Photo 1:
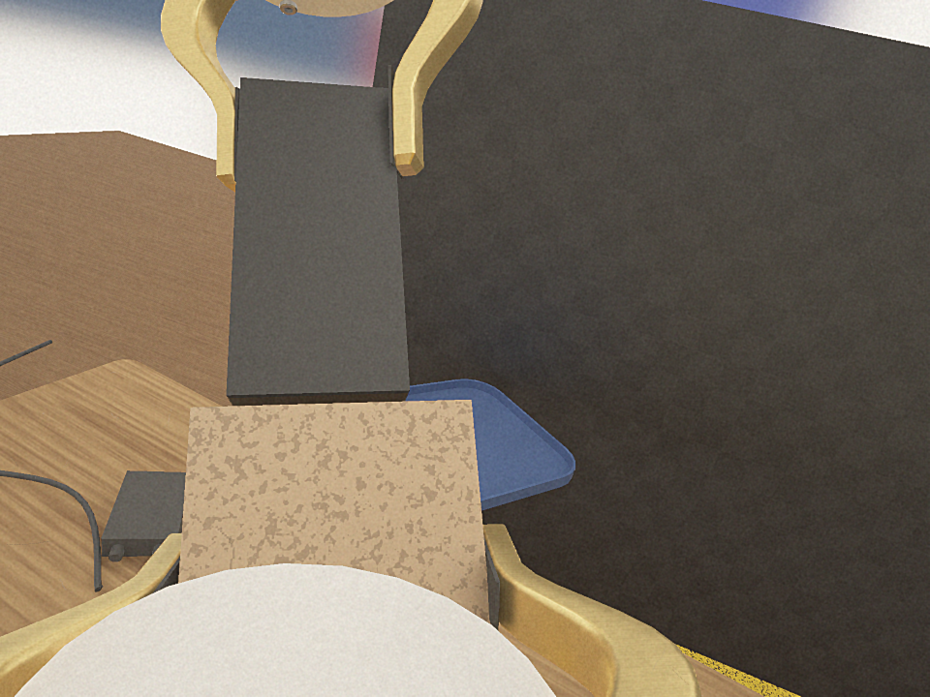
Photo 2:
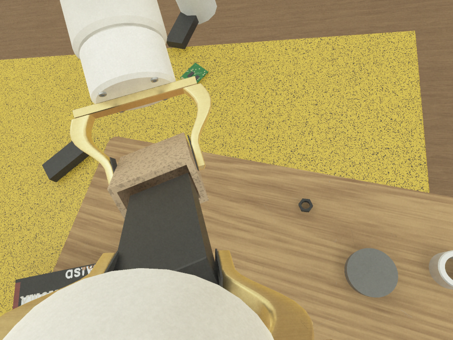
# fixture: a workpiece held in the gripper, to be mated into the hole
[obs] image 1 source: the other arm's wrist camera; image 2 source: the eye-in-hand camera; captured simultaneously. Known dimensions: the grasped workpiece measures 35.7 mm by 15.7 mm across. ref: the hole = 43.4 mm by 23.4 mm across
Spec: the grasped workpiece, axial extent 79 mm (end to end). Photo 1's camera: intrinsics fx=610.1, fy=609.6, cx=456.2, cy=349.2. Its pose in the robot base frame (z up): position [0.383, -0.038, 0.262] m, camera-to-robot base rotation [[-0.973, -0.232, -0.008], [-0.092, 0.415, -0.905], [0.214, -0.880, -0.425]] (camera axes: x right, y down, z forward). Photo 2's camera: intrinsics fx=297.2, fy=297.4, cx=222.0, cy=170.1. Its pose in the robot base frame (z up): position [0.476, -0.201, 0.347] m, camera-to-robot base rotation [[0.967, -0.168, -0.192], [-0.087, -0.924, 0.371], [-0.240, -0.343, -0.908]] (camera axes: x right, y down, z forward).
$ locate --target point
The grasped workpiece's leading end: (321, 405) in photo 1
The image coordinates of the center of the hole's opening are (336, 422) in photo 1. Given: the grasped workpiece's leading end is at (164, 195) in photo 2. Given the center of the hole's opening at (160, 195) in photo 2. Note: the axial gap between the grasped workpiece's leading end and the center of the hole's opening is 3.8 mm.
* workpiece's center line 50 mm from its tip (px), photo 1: (319, 202)
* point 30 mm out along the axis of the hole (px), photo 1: (334, 293)
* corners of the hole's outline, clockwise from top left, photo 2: (116, 192), (186, 164), (200, 197), (134, 224)
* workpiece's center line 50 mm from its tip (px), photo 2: (165, 244)
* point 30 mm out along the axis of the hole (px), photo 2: (159, 220)
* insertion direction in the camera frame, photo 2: [-0.18, -0.36, 0.92]
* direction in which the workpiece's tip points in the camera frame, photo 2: [-0.19, -0.36, 0.92]
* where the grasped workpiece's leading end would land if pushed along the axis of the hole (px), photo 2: (164, 192)
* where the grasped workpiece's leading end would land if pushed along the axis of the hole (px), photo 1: (321, 422)
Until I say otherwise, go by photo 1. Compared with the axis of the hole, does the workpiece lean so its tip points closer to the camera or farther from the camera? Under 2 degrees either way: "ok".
ok
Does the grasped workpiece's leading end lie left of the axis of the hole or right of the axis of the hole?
left
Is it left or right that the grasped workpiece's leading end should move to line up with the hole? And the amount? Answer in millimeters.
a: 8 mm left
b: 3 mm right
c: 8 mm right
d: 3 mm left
b
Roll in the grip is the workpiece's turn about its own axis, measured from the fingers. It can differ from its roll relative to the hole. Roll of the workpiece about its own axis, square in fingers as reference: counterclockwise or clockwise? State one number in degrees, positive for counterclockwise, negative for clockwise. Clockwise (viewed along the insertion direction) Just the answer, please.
22
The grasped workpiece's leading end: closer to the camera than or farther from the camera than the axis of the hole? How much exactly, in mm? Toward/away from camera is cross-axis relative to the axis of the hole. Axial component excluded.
closer, 1 mm
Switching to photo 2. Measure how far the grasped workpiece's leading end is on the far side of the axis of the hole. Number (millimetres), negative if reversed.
-2
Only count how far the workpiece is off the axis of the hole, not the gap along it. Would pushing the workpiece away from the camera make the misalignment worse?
No
